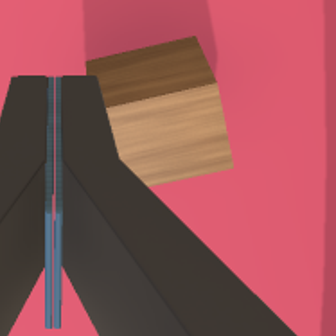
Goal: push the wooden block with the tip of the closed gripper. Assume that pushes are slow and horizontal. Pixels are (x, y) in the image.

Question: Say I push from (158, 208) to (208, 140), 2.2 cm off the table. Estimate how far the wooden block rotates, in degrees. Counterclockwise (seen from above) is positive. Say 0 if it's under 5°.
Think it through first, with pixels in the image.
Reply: In the image, it goes mostly up.
The center of mass is at (155, 112). Projected to the push's height, it's at (158, 121).
The push's line passes right of the center of mass.
Pushing up, right of the center of mass, turns it counterclockwise.
Answer: 21
